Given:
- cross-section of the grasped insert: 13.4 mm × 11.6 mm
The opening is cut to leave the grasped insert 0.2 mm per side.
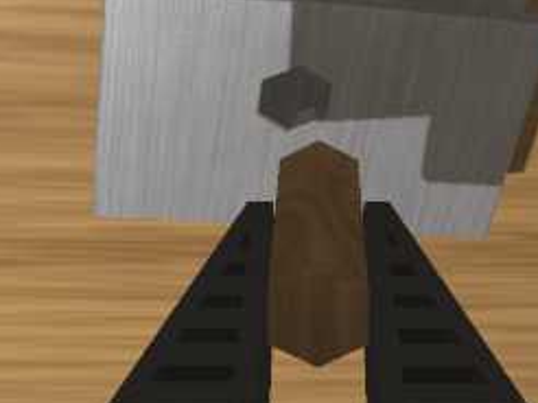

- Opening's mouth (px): (295, 100)
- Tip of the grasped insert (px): (318, 179)
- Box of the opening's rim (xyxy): [259, 69, 331, 129]
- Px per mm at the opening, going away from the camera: 4.6
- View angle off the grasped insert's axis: 32 deg
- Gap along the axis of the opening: 24.4 mm
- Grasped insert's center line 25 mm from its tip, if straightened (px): (335, 319)
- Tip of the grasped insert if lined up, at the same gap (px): (304, 197)
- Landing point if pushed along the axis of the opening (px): (307, 84)
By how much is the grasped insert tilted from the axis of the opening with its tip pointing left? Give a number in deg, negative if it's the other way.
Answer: -4
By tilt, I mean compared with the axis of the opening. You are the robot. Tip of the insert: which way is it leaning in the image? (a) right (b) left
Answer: a
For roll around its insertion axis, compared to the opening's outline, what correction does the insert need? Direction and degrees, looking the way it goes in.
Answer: Clockwise 9°
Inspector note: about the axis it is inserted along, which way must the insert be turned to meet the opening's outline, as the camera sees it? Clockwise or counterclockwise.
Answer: clockwise
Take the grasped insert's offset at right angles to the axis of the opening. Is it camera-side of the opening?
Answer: Yes.
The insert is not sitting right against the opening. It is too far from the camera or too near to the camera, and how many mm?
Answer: Too near to the camera, by 3.2 mm.
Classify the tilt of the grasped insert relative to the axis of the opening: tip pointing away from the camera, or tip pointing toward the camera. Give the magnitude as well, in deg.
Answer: Away, 10 deg
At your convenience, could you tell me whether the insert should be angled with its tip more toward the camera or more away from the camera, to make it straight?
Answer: Toward
